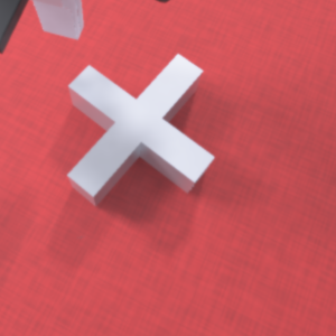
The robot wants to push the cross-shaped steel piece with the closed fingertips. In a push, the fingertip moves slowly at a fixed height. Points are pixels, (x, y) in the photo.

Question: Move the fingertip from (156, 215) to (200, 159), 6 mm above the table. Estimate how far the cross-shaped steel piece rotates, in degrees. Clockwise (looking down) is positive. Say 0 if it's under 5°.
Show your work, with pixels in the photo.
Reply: In the photo, it goes mostly up.
The center of mass is at (137, 128). Projected to the push's height, it's at (137, 133).
The push's line passes right of the center of mass.
Pushing up, right of the center of mass, turns it counterclockwise.
Answer: -26
